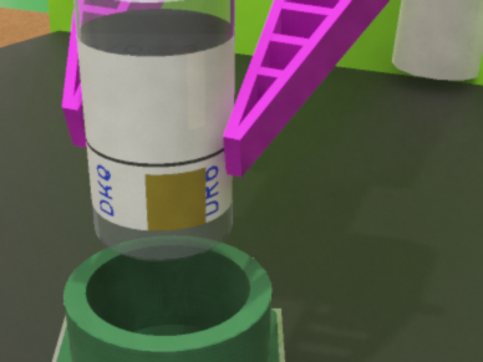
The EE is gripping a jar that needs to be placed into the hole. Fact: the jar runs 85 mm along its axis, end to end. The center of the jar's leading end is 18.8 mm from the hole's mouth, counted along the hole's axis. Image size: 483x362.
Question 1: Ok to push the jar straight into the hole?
Yes. It's lined up and straight, so slide it straight in.
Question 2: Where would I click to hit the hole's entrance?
[168, 286]
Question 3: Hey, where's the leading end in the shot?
[164, 229]
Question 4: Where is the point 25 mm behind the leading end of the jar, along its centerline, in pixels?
[160, 150]
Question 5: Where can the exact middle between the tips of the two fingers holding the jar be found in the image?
[152, 142]
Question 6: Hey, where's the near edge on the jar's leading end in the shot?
[165, 261]
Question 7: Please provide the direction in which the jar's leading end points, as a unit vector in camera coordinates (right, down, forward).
[0.00, 0.83, 0.56]
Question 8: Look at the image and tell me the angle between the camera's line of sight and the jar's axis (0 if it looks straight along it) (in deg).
60
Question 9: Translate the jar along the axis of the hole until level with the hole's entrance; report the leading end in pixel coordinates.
[166, 282]
